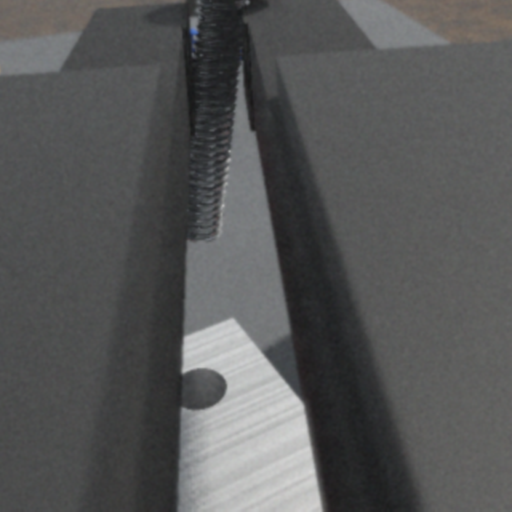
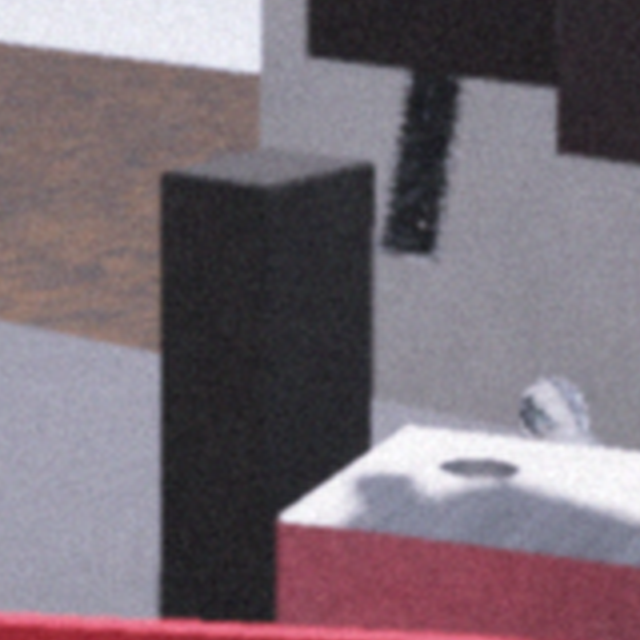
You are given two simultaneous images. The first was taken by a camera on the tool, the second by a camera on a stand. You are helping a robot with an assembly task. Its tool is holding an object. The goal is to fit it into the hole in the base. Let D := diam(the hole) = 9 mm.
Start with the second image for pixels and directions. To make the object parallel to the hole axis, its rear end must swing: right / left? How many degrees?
left, 8°
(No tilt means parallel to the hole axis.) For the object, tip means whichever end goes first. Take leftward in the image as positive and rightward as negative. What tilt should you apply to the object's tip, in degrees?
-8°
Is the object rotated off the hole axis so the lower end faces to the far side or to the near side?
near side
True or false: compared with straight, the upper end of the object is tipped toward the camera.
False
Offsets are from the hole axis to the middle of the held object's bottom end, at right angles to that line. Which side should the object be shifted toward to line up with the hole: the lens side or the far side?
the lens side
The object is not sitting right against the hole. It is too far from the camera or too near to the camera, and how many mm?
Too far from the camera, by 9.9 mm.
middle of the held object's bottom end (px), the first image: x=197, y=230
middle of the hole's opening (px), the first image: x=198, y=388
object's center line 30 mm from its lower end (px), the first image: x=216, y=61
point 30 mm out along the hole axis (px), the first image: x=179, y=222
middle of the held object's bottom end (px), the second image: x=407, y=255
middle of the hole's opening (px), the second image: x=479, y=467
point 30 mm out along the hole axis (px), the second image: x=483, y=190
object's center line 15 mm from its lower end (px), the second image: x=429, y=119
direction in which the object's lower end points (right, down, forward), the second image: [-0.15, 0.99, 0.03]
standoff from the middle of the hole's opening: 20.8 mm
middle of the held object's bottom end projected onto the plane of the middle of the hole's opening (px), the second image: x=405, y=441
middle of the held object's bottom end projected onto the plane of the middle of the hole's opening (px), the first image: x=209, y=334
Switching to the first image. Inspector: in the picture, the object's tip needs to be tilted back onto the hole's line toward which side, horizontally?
Right
